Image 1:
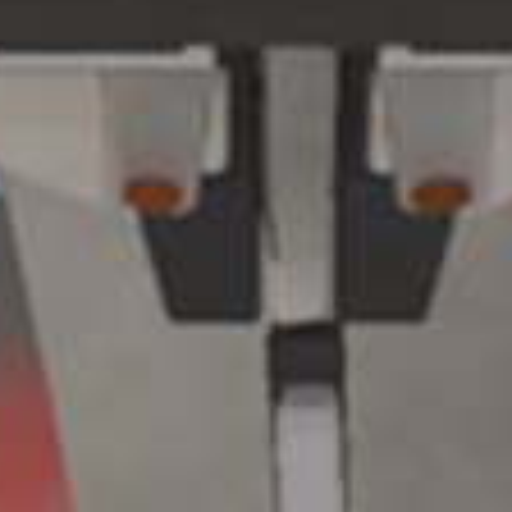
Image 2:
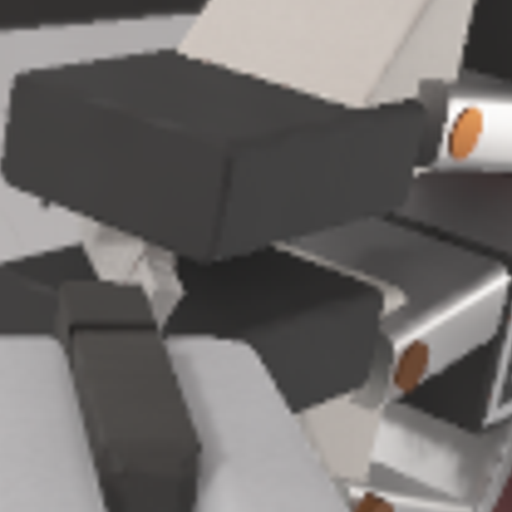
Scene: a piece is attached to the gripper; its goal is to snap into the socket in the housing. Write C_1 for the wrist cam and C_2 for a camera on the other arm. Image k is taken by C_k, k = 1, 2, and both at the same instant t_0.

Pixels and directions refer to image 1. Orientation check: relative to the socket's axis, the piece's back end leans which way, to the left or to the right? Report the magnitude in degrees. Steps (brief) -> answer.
Tip at (296, 316)
20 mm back along its center line: (296, 90)
If it were straight, that would be at (284, 90)
The difference has a component of 11.7 px to the right
At about 11.44 px/mm, that's 11.7 / 11.44 = 1.0 mm
Its back end leans asin(1.0 / 20) = 3° that way, so its tip points to the left
Answer: 3° right

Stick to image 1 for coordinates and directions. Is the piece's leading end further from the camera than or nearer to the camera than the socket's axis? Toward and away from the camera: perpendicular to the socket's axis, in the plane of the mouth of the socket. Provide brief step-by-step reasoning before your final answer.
Image 1: tip at (296, 316), socket at (304, 328)
Image 2: tip at (157, 309), socket at (97, 331)
Let g be the gap along the axis, d the offset away from image 1's camera, and s the offset to the right in image 1
s ≈ -0.8 mm
In image 1 it looks 1.1 mm out along the axis: 0.92 g + 0.38 d = 1.1
In image 2 it looks 4.5 mm across the axis (right is positive): -0.91 d - 0.42 s = 4.5
Solving: g = 3.1 mm, d = -4.6 mm
Answer: nearer

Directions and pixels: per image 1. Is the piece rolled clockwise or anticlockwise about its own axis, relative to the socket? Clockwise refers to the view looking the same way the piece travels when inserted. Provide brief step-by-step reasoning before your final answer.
Across its tip, its midline runs from (277, 319) to (315, 313)
Matched to the socket, that would run from (276, 315) to (316, 317)
So it's rolled about 28° anticlockwise
Answer: anticlockwise
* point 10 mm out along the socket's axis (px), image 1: (300, 227)
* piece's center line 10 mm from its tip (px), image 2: (136, 260)
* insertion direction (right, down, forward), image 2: [-0.01, 0.38, -0.93]
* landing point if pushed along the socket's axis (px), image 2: (164, 328)
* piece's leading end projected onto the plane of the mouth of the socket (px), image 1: (297, 347)
